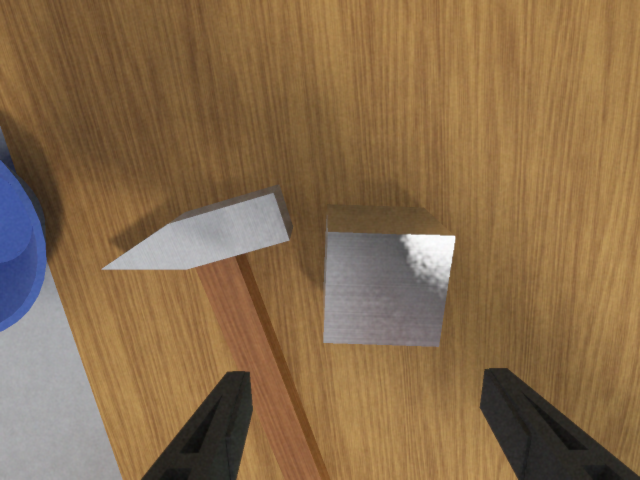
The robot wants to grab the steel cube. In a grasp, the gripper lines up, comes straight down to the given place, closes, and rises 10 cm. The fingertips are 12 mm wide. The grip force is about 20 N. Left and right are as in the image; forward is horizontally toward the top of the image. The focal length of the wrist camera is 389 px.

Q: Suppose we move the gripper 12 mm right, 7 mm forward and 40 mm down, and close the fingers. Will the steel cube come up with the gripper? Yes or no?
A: No

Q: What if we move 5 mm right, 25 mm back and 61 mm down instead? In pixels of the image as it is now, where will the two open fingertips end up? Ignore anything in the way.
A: (290, 344) and (430, 343)

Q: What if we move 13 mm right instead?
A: (301, 390) and (532, 388)

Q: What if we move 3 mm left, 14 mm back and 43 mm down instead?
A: (264, 343) and (423, 341)
